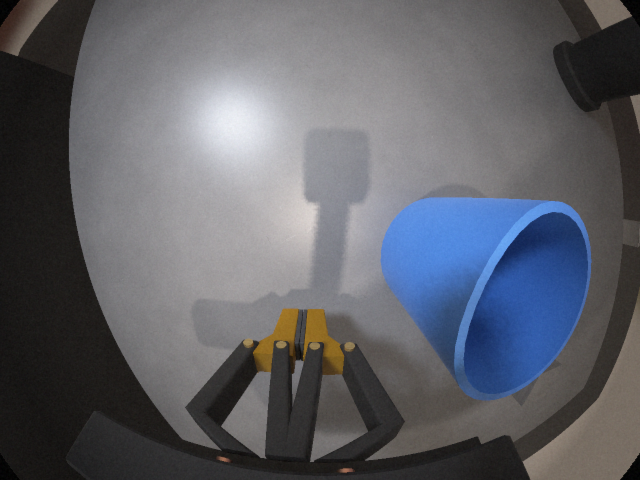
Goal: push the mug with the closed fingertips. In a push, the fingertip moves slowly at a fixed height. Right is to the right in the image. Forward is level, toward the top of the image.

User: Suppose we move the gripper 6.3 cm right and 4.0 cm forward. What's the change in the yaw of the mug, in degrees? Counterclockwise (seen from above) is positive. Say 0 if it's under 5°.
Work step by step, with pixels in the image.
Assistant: The push goes from (303, 318) to (419, 248).
In the image, it goes mostly right.
The center of mass is at (472, 276). Projected to the push's height, it's at (461, 270).
The push's line passes above the center of mass.
Pushing right, above the center of mass, turns it clockwise.
Answer: -8

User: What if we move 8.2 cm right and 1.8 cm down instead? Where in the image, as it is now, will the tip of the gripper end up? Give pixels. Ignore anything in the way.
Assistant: (428, 301)

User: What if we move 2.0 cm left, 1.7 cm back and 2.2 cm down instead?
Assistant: (277, 323)

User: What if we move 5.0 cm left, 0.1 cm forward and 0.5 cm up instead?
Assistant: (217, 314)

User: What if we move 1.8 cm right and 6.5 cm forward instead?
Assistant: (338, 200)

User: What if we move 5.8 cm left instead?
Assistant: (209, 312)

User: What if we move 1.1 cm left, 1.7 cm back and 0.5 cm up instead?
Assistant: (285, 346)
